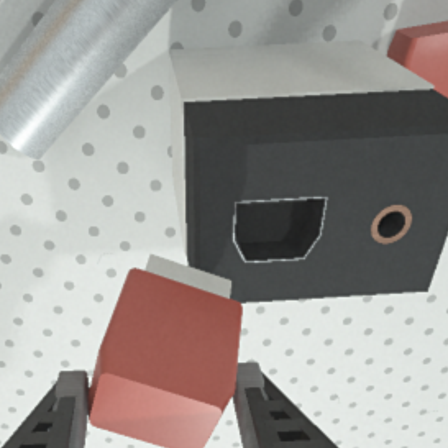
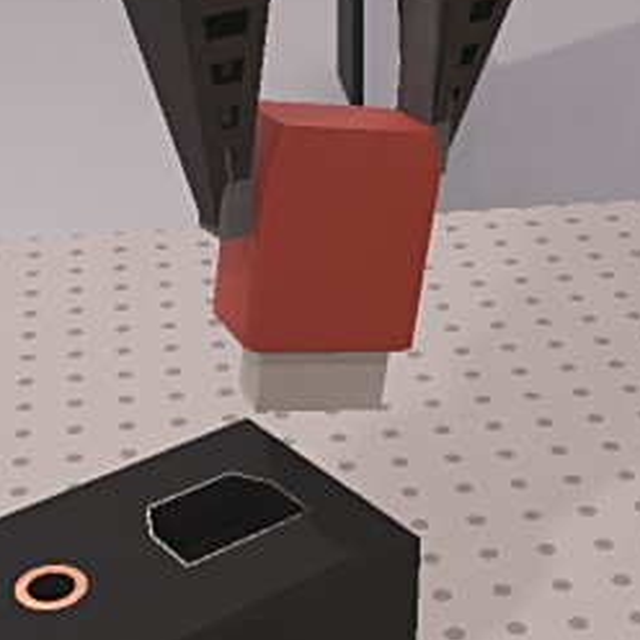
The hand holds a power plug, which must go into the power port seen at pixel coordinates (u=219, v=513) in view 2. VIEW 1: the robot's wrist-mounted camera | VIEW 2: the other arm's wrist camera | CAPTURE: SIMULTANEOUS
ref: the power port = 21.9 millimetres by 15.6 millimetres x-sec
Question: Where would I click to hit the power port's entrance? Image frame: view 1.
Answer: (277, 231)

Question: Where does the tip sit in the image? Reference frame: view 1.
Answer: (183, 290)

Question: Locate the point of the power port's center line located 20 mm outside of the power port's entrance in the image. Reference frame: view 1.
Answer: (295, 271)

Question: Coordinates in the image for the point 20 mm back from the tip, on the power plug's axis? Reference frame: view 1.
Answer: (171, 340)

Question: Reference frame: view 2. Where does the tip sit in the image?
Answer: (302, 393)

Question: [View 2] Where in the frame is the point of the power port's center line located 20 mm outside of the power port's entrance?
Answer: (212, 399)

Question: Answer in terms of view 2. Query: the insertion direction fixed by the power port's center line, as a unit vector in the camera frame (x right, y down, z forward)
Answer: [0.02, 0.81, 0.58]

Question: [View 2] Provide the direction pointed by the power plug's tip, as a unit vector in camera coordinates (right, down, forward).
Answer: [-0.12, 0.89, 0.43]

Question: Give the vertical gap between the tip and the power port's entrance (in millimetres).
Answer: 6.6

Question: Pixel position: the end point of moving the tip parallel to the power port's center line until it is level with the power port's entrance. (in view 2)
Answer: (303, 428)

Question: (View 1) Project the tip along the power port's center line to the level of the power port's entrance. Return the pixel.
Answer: (181, 277)

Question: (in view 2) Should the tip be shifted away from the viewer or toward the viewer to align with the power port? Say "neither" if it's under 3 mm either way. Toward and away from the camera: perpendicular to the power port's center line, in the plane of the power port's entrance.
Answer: Toward

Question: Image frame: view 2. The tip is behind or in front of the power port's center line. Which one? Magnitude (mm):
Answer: 23.5 mm behind

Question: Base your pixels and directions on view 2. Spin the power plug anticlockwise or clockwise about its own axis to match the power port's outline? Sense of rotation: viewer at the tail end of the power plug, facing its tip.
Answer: Anticlockwise

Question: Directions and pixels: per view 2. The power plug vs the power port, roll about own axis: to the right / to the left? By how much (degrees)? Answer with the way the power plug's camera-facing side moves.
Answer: 18.0° left

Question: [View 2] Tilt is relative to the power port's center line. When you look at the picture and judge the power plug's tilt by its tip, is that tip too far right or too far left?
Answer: The tip is too far left.

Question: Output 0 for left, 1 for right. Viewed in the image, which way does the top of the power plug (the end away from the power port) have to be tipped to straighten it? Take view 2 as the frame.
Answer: 0

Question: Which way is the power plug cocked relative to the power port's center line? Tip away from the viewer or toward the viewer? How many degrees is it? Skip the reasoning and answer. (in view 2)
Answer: 9.2° toward

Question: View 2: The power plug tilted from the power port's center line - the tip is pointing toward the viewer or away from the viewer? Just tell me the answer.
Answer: Toward

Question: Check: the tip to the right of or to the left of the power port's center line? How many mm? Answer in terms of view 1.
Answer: 26.9 mm left

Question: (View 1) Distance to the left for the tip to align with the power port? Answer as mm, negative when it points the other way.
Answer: -26.9
